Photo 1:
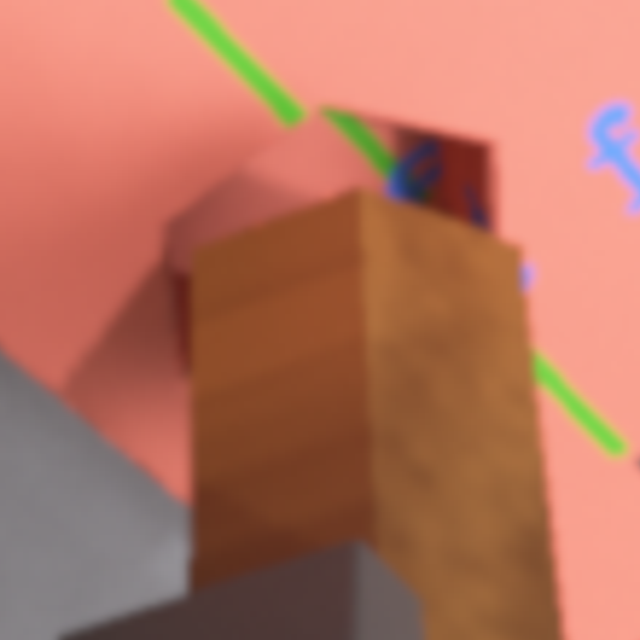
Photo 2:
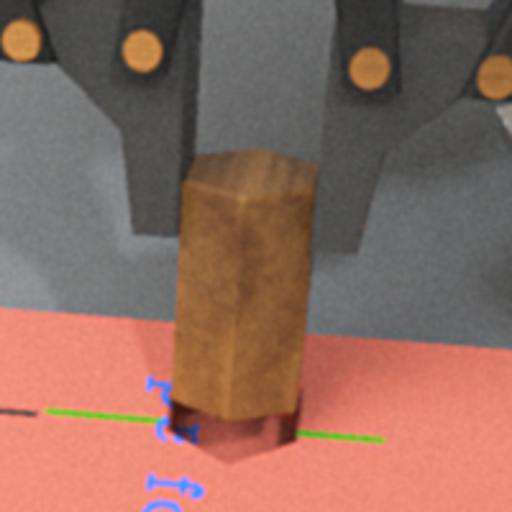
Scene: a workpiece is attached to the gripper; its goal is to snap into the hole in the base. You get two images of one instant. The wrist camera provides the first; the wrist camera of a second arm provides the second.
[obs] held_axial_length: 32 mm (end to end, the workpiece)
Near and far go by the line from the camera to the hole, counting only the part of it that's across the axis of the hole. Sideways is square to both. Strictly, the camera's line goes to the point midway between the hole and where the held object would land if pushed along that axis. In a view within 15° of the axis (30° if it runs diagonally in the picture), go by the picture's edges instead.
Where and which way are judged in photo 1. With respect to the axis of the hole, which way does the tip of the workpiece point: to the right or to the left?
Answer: right

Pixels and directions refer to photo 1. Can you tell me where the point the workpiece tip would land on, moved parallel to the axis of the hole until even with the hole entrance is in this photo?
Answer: (337, 259)

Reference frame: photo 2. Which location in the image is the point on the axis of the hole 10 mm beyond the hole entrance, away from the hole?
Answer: (238, 356)

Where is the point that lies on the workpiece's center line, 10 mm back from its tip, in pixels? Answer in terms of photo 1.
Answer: (362, 460)

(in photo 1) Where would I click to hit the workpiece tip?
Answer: (355, 298)

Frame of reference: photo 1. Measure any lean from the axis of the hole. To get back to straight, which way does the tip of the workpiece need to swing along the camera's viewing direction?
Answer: Away from the camera

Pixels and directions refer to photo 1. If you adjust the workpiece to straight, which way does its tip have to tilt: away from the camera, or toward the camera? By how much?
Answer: Away from the camera, 5 degrees

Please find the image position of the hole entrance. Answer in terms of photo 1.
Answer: (337, 260)

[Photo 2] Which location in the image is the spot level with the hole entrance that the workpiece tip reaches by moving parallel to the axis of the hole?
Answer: (235, 407)

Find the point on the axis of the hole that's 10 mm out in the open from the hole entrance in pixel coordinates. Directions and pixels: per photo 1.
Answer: (395, 386)

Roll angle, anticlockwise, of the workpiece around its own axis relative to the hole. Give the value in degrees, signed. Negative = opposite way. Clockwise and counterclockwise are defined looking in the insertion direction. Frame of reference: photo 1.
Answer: -3

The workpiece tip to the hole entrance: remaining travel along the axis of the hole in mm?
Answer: 3 mm

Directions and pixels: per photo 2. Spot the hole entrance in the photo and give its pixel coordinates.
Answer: (235, 407)

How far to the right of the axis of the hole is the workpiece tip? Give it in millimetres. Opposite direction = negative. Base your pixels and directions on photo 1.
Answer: 0

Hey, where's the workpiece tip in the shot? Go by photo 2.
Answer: (236, 391)
